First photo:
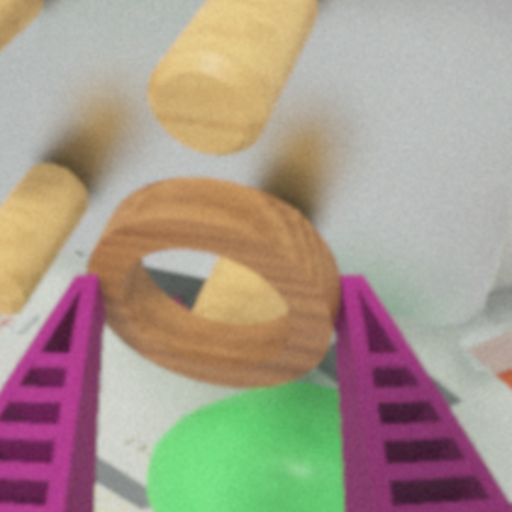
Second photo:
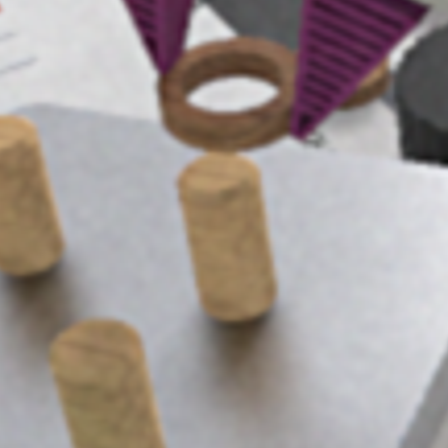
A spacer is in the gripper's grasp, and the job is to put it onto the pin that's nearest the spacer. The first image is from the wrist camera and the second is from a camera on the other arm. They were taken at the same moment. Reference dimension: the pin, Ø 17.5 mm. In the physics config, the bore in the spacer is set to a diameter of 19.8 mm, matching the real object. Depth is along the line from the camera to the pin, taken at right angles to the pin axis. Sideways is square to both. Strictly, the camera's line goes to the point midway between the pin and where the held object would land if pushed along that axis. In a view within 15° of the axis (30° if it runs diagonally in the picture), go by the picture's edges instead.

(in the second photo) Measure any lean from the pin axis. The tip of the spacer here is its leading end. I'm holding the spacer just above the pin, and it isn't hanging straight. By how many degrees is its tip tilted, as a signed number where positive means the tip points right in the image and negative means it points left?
-2.9°
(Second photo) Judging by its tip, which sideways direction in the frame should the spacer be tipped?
Right
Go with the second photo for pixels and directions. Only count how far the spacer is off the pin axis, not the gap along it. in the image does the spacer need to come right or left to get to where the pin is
left
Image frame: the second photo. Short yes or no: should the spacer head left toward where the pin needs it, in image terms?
Yes
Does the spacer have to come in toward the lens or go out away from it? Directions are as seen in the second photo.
out
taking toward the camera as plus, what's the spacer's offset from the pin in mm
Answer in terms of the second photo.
+10.2 mm
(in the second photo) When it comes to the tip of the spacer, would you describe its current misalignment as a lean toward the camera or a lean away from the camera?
Away
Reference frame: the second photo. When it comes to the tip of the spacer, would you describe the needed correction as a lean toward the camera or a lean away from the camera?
Toward
